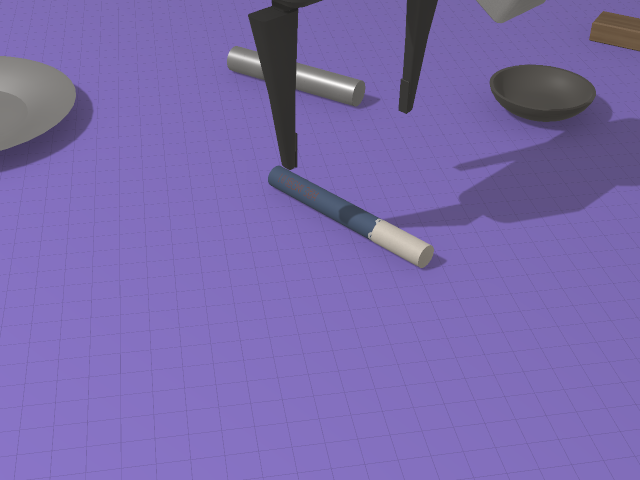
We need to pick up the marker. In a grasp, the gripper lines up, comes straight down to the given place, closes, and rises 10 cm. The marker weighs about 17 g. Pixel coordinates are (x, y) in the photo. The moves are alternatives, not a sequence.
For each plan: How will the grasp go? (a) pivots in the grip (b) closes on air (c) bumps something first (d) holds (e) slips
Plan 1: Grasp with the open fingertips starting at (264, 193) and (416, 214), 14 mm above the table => e
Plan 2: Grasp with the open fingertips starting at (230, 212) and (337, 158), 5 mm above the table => d
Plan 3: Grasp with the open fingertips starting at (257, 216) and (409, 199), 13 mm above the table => e
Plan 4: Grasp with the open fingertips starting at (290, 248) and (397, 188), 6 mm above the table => d
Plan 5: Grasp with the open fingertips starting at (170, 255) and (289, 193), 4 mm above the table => c
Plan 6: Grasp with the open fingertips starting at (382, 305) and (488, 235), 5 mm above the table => b
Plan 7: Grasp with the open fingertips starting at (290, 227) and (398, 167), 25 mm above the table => b
